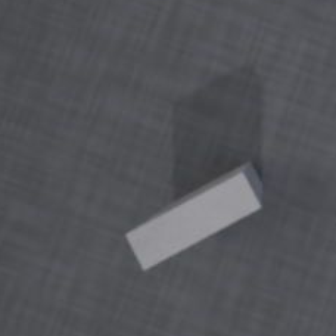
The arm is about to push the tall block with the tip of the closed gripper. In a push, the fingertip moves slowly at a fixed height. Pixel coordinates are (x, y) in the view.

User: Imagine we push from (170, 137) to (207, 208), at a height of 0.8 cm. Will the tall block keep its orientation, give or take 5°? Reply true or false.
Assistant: false
